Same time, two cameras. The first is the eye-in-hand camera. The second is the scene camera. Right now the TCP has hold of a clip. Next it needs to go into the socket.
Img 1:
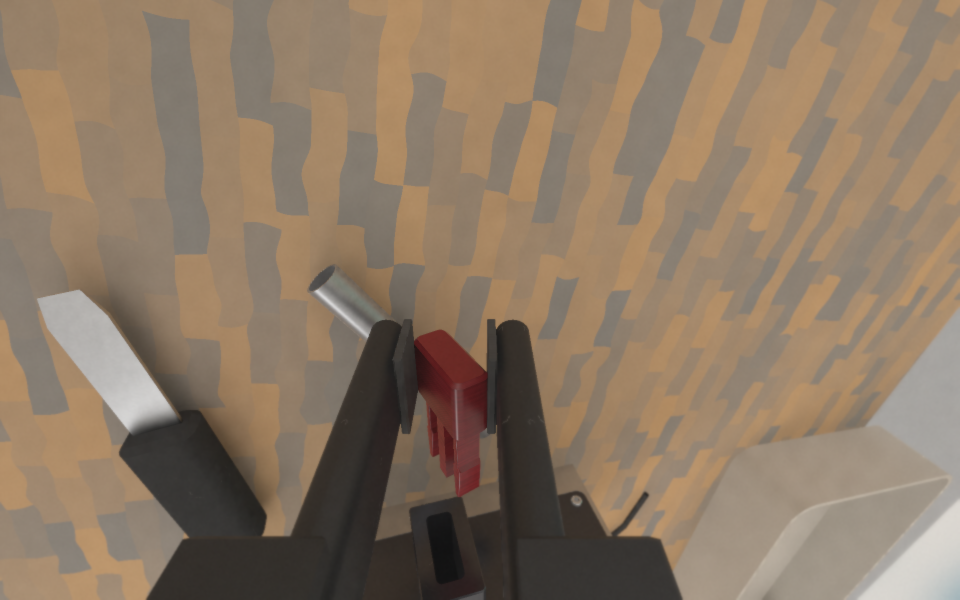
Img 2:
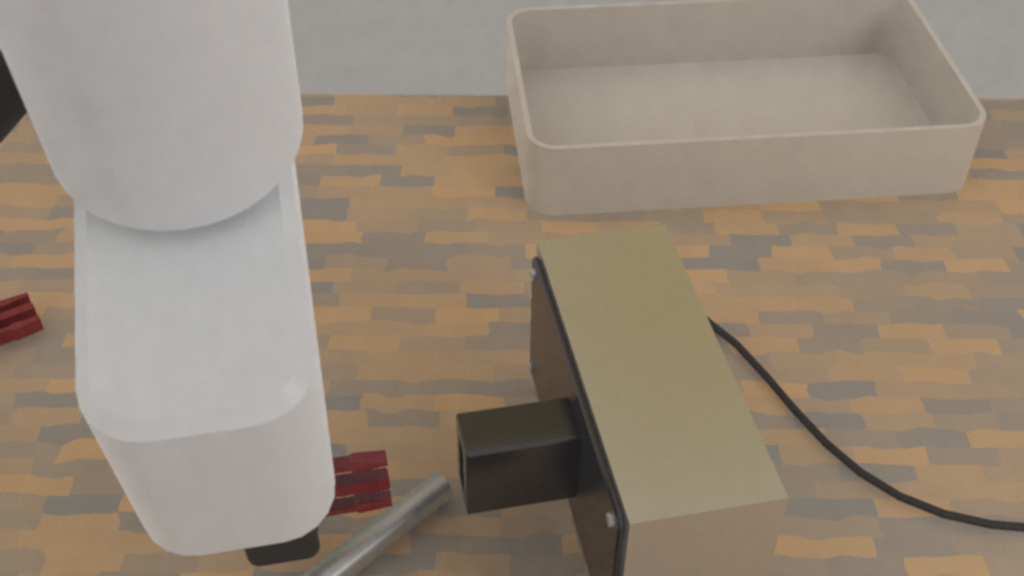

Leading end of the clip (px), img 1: (453, 468)
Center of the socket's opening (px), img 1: (444, 545)
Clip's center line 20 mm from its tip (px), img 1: (451, 418)
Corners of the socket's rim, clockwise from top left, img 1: (425, 516), (450, 510), (466, 577), (437, 585)
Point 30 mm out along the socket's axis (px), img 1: (439, 479)
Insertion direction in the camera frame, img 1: [0.00, 0.87, 0.50]
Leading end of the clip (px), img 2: (389, 478)
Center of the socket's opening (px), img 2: (461, 464)
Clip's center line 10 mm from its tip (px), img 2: (358, 482)
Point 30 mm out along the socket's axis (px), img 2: (367, 479)
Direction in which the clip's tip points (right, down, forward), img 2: [0.98, -0.13, 0.15]
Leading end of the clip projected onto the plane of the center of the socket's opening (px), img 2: (459, 467)
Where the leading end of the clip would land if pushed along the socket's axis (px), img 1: (456, 517)
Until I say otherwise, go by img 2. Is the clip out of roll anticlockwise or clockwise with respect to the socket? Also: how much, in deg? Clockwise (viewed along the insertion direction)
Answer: 17° anticlockwise
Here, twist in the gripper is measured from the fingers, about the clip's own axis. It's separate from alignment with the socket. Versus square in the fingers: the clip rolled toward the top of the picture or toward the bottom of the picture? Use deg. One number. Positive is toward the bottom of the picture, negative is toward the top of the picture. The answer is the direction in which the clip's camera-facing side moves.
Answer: -32
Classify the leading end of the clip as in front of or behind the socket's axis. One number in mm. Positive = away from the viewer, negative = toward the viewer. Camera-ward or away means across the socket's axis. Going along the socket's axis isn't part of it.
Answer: +9
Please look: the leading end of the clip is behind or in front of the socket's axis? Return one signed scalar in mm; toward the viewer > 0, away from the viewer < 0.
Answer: -9
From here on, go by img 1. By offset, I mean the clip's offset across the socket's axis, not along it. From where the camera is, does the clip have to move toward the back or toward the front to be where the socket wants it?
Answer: front
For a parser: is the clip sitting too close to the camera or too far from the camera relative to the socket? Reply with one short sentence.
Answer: It is too far from the camera.
